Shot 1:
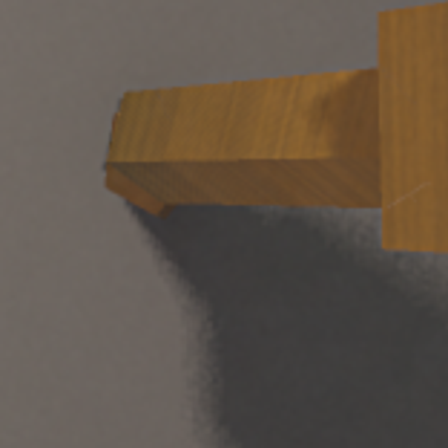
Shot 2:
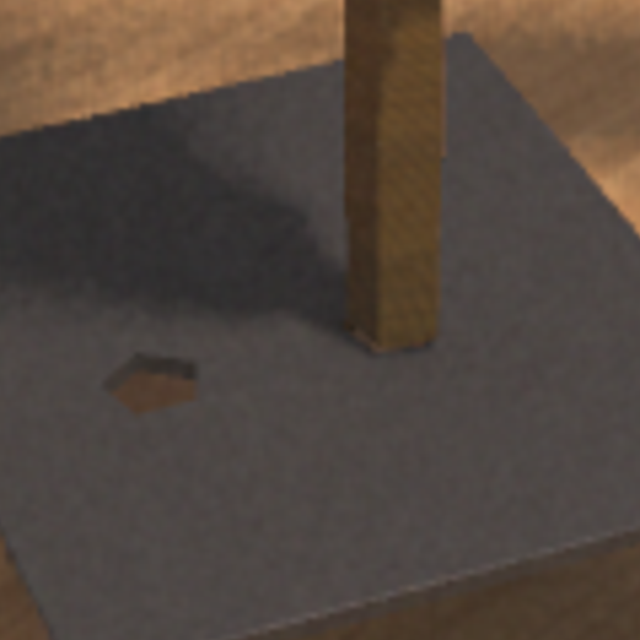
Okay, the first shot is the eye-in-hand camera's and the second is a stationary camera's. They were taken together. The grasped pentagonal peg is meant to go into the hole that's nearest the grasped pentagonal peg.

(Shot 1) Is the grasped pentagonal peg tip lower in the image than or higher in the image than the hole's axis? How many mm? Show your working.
Tip at [158, 141], hole at [154, 158]
Gap along the axis ≈ 1.8 mm
Pushed straight in, it lands at [151, 141]
Its miss has a component of 16.6 px toward the top of the picture
Scale that way ≈ 9.04 px/mm
Offset = 16.6 / 9.04 = 1.8 mm
Answer: Higher, 1.8 mm
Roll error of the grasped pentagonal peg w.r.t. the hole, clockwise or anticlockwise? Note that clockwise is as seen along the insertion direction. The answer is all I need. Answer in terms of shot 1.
Clockwise
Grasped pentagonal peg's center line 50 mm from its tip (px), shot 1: [409, 131]
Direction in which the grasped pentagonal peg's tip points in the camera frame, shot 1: [-0.51, -0.07, 0.86]
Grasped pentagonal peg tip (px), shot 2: [397, 319]
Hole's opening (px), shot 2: [391, 323]
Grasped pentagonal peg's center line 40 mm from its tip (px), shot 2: [398, 55]
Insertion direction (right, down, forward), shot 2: [0.04, 0.79, 0.62]
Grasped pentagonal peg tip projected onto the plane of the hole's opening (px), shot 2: [397, 330]
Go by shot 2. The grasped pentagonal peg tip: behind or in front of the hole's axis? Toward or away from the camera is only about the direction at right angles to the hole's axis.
In front
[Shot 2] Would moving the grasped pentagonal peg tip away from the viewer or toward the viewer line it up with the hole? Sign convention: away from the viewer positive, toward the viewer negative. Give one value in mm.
1.7
